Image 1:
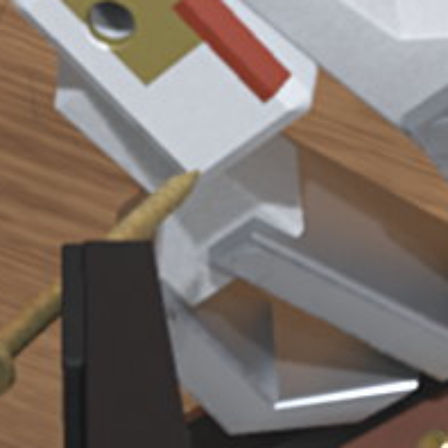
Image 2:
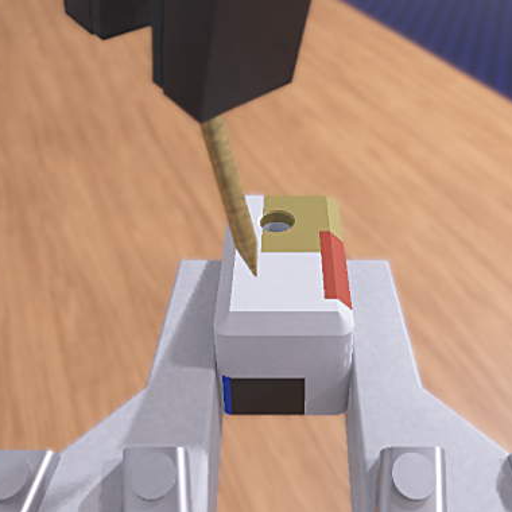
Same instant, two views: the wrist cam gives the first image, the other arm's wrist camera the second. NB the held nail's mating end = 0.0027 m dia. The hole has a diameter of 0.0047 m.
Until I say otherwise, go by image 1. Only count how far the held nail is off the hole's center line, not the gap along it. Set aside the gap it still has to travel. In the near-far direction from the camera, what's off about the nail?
It's too far from the camera.

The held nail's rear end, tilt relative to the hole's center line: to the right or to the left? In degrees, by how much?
21 degrees left

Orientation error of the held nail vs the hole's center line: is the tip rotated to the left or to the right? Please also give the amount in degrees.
21 degrees right

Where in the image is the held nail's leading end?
(198, 170)

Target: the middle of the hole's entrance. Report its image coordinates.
(109, 25)

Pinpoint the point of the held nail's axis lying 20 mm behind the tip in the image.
(87, 270)

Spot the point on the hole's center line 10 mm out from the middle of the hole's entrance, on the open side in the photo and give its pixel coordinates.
(88, 76)

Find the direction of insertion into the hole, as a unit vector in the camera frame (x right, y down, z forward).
[0.21, -0.62, 0.75]

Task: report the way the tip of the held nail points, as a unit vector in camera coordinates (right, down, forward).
[0.55, -0.53, 0.65]

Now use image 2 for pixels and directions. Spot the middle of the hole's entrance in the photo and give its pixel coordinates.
(276, 220)

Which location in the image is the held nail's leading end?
(255, 276)

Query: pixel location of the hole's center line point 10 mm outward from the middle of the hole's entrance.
(275, 159)

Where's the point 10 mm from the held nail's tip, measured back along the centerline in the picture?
(232, 196)

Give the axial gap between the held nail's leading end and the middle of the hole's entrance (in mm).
4

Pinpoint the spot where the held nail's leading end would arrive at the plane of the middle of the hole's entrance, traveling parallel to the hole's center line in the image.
(256, 300)

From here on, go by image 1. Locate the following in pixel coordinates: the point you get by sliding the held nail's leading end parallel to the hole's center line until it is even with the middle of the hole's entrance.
(204, 150)

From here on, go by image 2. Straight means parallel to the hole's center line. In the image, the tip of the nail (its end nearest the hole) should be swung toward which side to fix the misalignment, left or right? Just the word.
left

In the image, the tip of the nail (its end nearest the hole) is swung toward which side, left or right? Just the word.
right
